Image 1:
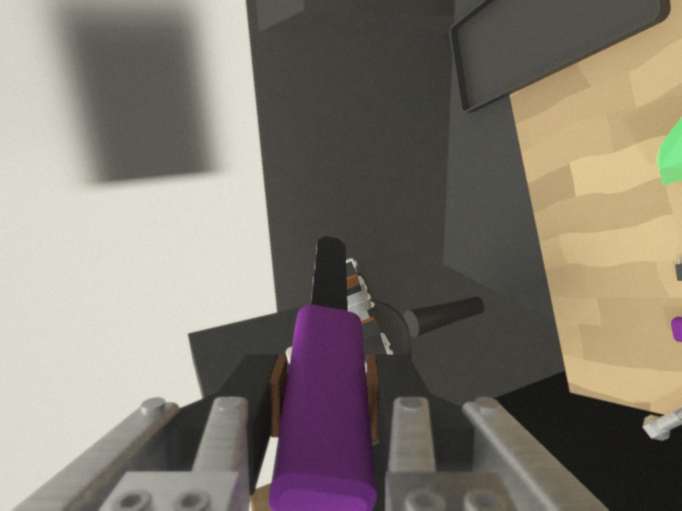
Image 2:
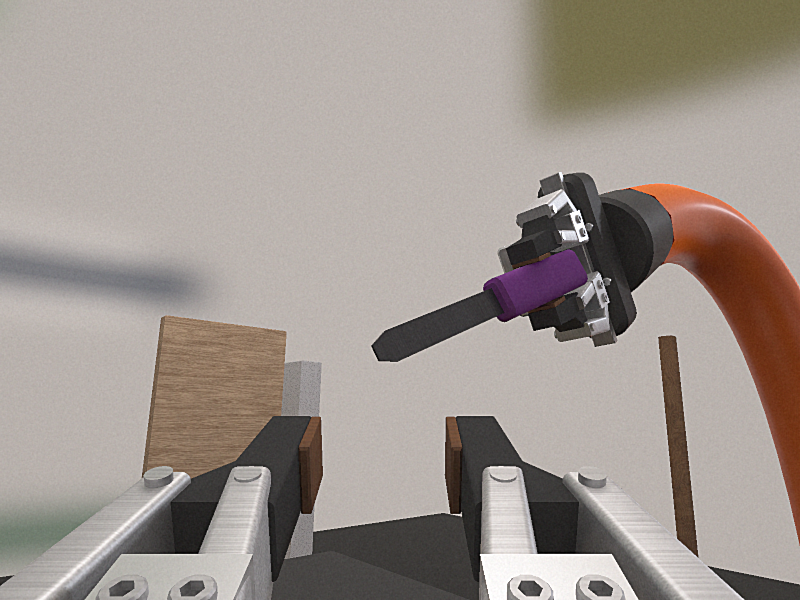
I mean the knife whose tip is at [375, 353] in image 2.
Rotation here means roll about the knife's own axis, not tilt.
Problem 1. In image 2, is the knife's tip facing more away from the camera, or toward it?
Toward
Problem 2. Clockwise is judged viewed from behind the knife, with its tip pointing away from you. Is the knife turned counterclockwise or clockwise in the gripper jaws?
Clockwise
